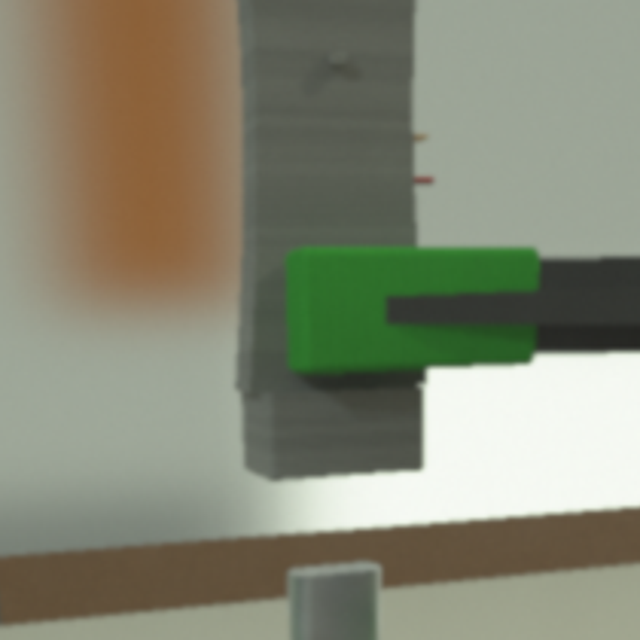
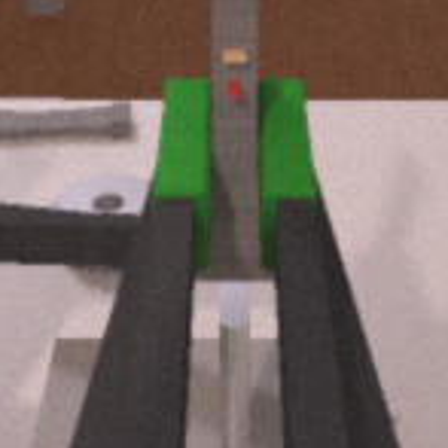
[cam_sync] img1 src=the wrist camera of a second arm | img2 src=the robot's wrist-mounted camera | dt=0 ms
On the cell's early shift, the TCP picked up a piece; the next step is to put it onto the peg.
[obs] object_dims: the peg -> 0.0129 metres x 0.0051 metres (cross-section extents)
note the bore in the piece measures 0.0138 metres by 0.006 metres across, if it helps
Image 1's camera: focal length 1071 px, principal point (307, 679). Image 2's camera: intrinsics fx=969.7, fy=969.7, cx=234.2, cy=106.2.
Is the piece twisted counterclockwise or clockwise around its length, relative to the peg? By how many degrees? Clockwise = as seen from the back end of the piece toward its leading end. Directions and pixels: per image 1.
0°

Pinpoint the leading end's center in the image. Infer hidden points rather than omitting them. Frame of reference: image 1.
(332, 470)

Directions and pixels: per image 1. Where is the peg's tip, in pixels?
(334, 569)

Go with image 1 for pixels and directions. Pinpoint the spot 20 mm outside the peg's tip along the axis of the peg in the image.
(332, 416)

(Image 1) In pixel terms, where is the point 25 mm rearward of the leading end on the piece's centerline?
(330, 266)

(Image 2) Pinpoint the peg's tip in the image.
(234, 301)

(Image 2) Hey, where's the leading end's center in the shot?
(234, 240)

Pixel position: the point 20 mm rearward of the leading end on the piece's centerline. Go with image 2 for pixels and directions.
(234, 137)

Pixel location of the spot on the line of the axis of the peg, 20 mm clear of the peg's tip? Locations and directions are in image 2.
(234, 206)

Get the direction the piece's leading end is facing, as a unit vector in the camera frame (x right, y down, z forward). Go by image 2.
[0.00, 0.86, 0.51]

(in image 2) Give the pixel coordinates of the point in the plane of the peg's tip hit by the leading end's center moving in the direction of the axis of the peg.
(234, 301)

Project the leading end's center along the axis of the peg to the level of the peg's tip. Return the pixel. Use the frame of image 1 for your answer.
(334, 569)
